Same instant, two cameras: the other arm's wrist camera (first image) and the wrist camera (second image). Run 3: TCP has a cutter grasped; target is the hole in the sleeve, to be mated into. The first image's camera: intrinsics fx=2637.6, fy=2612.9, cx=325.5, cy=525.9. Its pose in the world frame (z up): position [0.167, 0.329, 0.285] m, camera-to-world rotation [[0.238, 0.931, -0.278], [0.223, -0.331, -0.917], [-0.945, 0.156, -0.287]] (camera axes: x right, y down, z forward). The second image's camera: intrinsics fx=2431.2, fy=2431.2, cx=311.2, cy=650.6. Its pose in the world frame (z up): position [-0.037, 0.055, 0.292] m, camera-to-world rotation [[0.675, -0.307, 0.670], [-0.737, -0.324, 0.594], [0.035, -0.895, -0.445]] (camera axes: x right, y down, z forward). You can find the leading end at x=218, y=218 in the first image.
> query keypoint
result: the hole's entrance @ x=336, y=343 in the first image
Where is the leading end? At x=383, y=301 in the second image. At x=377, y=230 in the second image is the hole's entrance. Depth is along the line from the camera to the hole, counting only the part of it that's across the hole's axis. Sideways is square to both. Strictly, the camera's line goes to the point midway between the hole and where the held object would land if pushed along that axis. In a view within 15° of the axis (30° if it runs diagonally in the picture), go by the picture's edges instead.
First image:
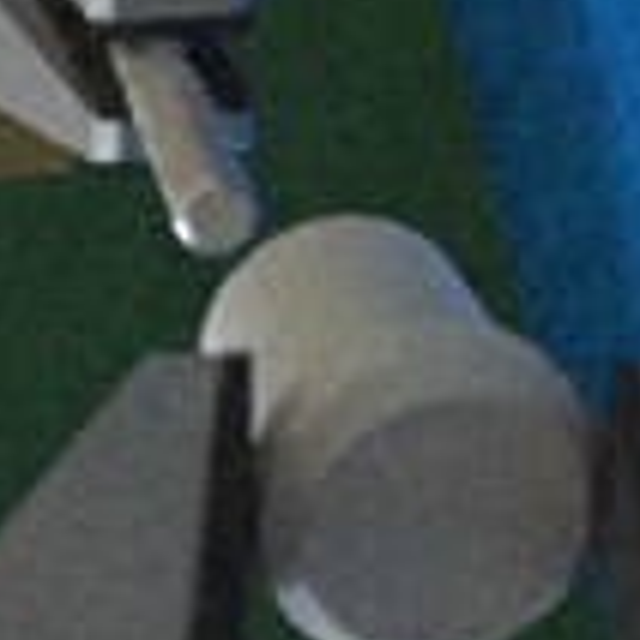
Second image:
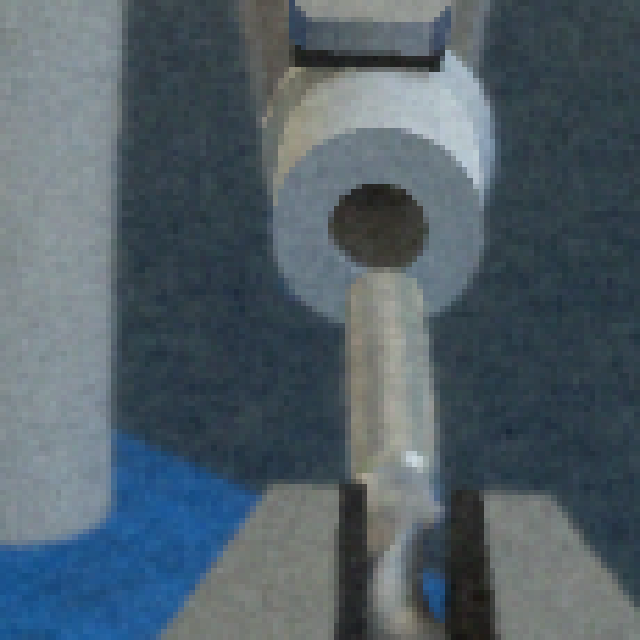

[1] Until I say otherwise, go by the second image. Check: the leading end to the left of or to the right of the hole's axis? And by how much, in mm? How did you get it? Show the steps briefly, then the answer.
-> Leading end at x=383, y=301, hole at x=377, y=230
Gap along the axis ≈ 21.7 mm
Pushed straight in, it lands at x=383, y=198
Its miss has a component of 5.7 px right
Scale that way ≈ 12.26 px/mm
Offset = 5.7 / 12.26 = 0.5 mm
Final answer: right, 0.5 mm

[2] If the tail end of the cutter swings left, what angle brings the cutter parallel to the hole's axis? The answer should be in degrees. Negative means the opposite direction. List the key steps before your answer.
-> Leading end at x=383, y=301
30 mm back along its center line: x=396, y=513
If it were straight, that would be at x=384, y=486
The difference has a component of 12.2 px right
At about 15.82 px/mm, that's 12.2 / 15.82 = 0.8 mm
Its tail end leans asin(0.8 / 30) = 2° that way, so its leading end points left
Final answer: 2

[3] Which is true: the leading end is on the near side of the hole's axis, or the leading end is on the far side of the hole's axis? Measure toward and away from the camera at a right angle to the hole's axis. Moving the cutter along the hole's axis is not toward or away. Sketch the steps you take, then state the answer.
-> The second image: leading end at x=383, y=301, hole at x=377, y=230
The first image: leading end at x=218, y=218, hole at x=336, y=343
Let g be the gap along the axis, d the offset away from the second image's camera, and s the offset to the right in the second image
s ≈ 0.5 mm
In the second image it looks 5.2 mm out along the axis: 0.36 g + 0.93 d = 5.2
In the first image it looks 11.7 mm out along the axis: 0.5 g - 0.44 d - 0.74 s = 11.7
Solving: g = 21.7 mm, d = -2.8 mm
Final answer: near side

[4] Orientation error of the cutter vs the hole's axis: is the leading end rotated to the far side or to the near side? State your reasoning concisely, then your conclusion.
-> If it were straight, the cutter would be seen about 23° from end-on
It's seen about 26° from end-on
Its tail end leans 26 - 23 = 3° to the far side, so its leading end points to the near side
Final answer: near side
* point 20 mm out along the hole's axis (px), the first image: x=263, y=220
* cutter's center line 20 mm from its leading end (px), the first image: x=177, y=122
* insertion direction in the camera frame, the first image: [0.25, 0.49, -0.83]
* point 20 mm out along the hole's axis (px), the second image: x=377, y=327
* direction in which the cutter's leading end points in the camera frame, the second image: [0.00, -0.57, 0.82]
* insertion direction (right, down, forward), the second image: [0.02, -0.51, 0.86]
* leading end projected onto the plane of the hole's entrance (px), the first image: x=293, y=352
